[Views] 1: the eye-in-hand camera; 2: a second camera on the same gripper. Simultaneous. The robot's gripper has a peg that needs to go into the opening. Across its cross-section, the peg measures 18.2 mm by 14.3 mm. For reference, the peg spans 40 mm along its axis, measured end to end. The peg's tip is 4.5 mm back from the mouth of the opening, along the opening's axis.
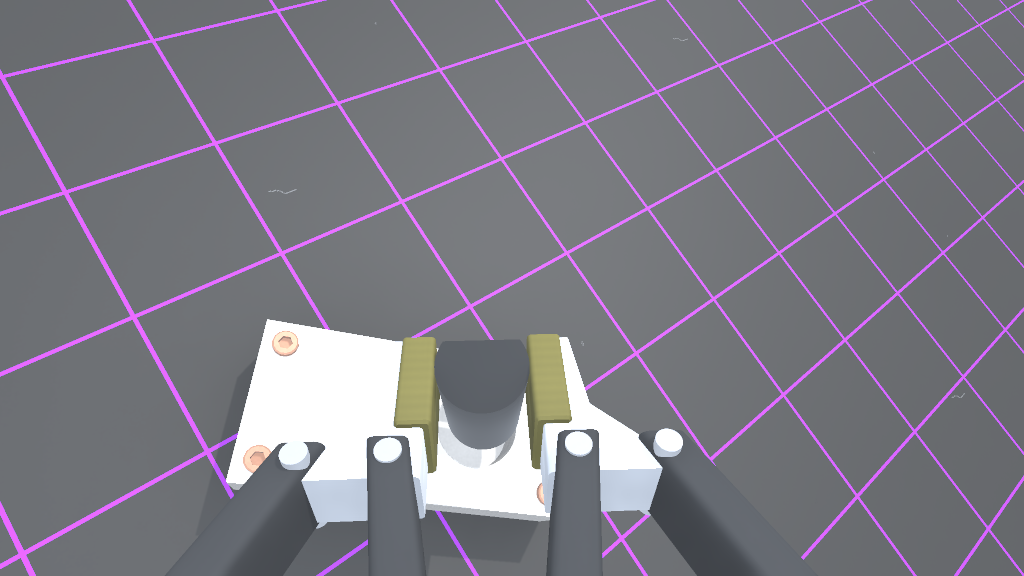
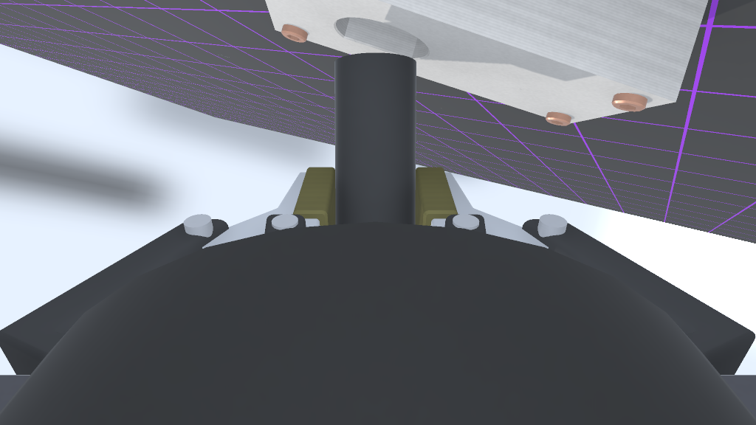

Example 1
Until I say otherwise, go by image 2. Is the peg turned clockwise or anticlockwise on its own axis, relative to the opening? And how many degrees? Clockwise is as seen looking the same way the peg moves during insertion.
7° anticlockwise

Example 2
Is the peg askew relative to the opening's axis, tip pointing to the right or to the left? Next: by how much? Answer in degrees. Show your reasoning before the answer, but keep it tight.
Tip at (375, 63)
30 mm back along its center line: (375, 199)
If it were straight, that would be at (339, 194)
The difference has a component of 36.3 px to the right
At about 4.42 px/mm, that's 36.3 / 4.42 = 8.2 mm
Its back end leans asin(8.2 / 30) = 16° that way, so its tip points to the left
=> 16° left

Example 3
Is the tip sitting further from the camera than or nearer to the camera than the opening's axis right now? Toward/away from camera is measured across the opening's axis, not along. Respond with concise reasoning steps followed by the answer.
Image 2: tip at (375, 63), opening at (381, 40)
Image 1: tip at (483, 412), opening at (478, 425)
Let g be the gap along the axis, d the offset away from image 2's camera, and s the offset to the right in image 2
s ≈ 0.0 mm
In image 2 it looks 5.0 mm out along the axis: 0.95 g + 0.3 d = 5.0
In image 1 it looks -1.9 mm across the axis (down is positive): -0.8 d - 0.61 s = -1.9
Solving: g = 4.5 mm, d = 2.4 mm
=> Further

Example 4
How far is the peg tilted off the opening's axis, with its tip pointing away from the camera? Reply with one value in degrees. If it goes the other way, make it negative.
-1

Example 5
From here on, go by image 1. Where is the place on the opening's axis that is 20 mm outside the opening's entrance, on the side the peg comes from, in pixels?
(501, 409)

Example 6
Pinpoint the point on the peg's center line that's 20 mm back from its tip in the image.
(482, 392)

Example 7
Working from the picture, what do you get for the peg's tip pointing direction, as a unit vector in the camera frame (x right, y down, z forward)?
[-0.03, 0.40, 0.91]

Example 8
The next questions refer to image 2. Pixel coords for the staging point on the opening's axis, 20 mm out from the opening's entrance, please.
(356, 130)

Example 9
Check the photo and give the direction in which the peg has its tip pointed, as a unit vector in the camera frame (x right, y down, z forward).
[0.00, -1.00, -0.09]

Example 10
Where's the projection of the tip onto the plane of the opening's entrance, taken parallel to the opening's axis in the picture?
(380, 43)

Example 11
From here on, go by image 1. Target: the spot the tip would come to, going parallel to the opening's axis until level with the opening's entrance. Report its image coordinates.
(478, 415)
